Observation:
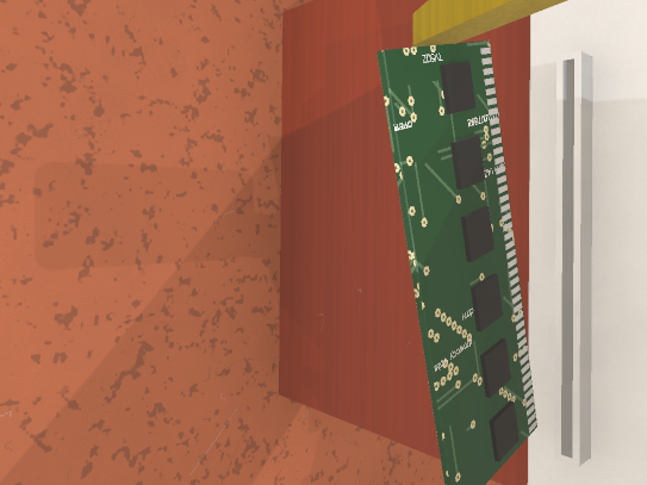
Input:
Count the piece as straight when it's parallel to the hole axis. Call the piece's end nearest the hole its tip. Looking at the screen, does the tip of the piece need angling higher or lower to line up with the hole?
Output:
Lower

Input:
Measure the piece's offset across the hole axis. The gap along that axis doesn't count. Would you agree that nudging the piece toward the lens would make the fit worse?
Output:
No

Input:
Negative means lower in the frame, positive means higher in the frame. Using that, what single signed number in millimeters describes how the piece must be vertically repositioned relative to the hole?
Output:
-4.0 mm

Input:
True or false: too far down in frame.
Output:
False

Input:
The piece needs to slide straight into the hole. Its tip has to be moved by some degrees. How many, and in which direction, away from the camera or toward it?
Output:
3 degrees, away from the camera.
